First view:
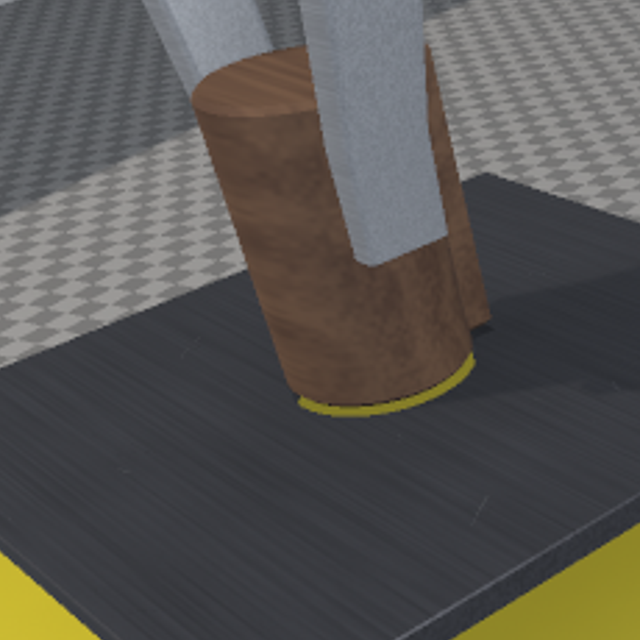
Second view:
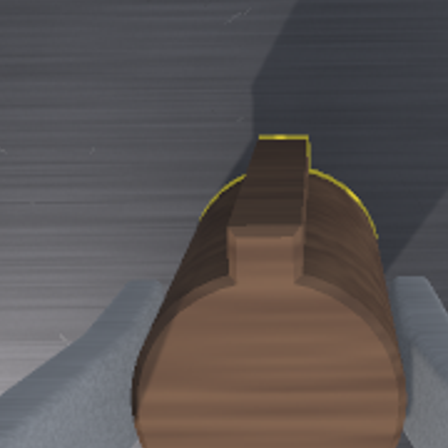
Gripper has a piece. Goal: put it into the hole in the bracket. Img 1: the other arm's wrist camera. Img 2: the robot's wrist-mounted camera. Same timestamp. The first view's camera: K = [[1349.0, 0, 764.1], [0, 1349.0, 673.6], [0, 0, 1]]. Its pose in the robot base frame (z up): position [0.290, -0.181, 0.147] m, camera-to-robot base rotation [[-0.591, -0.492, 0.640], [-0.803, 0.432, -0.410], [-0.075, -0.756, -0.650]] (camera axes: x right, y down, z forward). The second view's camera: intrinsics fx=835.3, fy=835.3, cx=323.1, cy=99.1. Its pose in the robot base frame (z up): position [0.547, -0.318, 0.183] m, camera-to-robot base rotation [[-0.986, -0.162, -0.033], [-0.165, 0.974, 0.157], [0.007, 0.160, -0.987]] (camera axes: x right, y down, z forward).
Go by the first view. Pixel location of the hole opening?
[382, 368]

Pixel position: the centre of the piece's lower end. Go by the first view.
[381, 363]

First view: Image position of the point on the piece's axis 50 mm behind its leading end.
[308, 112]

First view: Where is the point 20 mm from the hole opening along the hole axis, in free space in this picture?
[356, 276]

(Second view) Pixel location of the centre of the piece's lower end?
[285, 258]

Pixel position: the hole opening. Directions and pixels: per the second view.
[285, 256]

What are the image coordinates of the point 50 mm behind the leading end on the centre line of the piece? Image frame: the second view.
[271, 380]

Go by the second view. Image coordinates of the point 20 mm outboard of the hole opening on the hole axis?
[281, 295]

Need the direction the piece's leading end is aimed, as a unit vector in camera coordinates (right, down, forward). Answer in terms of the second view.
[0.00, -0.16, 0.99]

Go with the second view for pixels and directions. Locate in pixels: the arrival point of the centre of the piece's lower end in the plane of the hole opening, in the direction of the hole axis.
[285, 256]

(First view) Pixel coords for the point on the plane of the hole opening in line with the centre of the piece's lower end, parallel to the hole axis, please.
[383, 368]
